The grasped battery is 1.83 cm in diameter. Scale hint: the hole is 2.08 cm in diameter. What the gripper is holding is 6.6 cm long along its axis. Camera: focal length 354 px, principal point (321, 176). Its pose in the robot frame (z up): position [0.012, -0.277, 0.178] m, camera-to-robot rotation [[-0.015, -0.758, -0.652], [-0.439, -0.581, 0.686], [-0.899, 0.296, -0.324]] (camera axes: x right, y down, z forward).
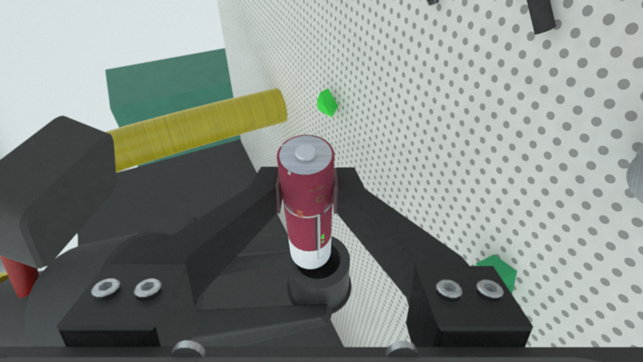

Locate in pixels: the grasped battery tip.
(310, 250)
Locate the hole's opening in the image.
(318, 259)
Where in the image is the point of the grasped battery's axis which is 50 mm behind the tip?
(307, 183)
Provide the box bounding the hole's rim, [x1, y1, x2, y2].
[295, 241, 340, 278]
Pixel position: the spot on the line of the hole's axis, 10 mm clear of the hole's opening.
(317, 246)
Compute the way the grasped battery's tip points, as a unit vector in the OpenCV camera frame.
[0.00, 0.63, 0.78]
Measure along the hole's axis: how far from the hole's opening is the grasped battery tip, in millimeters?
4.9 mm
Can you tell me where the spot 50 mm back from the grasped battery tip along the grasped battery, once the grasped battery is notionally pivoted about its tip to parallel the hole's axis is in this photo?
(305, 168)
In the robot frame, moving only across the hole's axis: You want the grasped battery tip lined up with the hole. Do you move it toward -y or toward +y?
-y
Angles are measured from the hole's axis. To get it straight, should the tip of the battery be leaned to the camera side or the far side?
Lean it 9° to the camera side.
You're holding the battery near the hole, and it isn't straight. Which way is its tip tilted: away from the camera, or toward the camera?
away
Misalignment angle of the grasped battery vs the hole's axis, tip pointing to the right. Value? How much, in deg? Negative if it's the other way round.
-1
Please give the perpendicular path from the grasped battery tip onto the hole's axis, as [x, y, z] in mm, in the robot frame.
[0.0, -2.7, -2.3]
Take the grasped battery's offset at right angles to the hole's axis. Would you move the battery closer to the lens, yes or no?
Yes
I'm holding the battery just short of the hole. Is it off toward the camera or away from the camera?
It's off away from the camera.
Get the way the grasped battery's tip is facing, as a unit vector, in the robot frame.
[-0.98, 0.17, -0.07]
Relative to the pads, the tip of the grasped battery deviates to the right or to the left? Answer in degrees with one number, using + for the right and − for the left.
1
